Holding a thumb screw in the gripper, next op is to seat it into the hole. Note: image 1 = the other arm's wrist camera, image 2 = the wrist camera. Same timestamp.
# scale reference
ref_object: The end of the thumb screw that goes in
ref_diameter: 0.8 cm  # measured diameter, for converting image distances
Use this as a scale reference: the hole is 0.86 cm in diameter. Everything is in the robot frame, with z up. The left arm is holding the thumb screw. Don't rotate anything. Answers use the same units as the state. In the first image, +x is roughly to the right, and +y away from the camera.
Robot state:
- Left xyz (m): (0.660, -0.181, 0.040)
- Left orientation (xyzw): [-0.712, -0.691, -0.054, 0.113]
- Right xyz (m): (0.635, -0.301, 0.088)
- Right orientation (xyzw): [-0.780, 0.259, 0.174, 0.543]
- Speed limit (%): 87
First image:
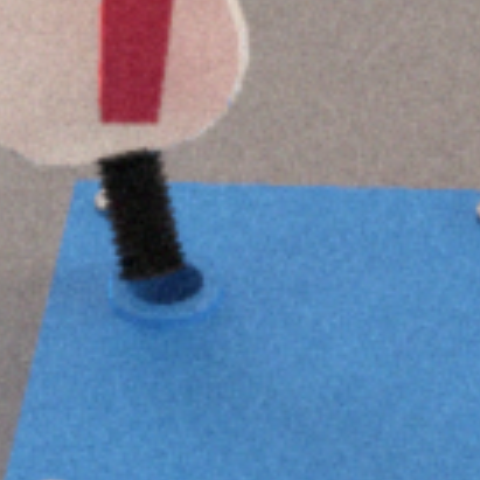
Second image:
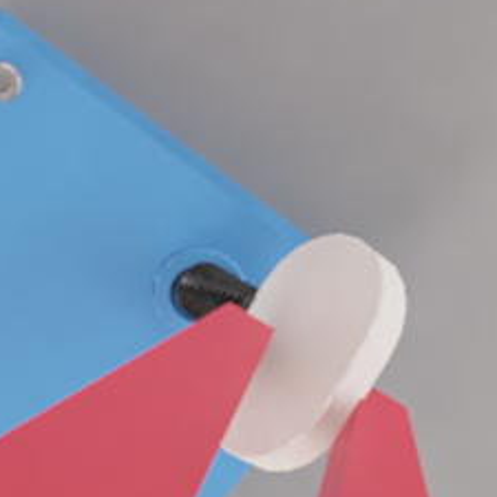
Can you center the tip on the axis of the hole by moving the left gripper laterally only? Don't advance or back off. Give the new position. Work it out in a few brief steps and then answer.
Now at (0.660, -0.181, 0.040)
Move by (0.001, 0.001, 0.000)
x: 0.660 + 0.001 = 0.661
y: -0.181 + 0.001 = -0.180
z: 0.040 + 0.000 = 0.040
=> (0.661, -0.180, 0.040)

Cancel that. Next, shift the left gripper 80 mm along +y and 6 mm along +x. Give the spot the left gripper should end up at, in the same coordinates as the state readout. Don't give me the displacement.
(0.666, -0.101, 0.040)

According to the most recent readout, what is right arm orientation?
[-0.780, 0.259, 0.174, 0.543]
